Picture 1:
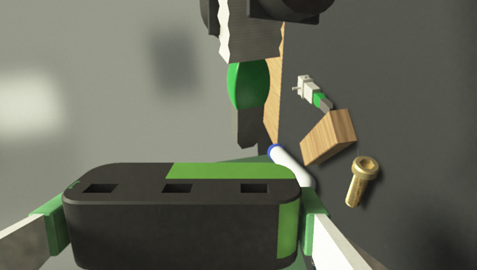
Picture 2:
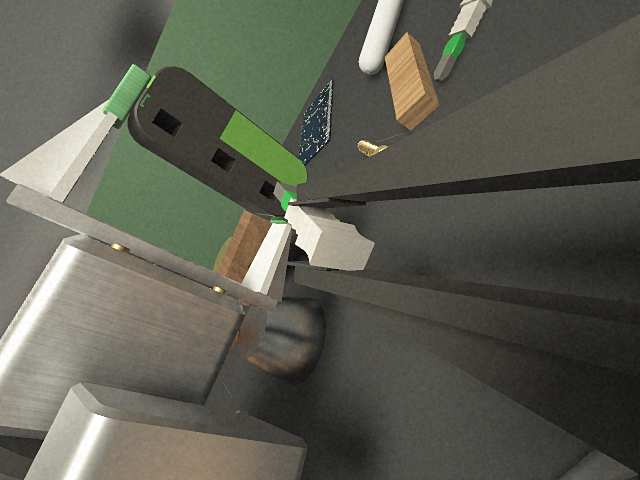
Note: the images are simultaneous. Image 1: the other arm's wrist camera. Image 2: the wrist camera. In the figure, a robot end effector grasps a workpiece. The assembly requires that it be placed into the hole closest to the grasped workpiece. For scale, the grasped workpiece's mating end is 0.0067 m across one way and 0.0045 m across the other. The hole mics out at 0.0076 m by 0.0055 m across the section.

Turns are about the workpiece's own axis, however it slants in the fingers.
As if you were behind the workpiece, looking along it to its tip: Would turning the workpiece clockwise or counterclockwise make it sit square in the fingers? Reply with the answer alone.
Counterclockwise
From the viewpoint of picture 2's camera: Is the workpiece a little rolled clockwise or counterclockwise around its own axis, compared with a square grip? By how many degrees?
9 deg clockwise
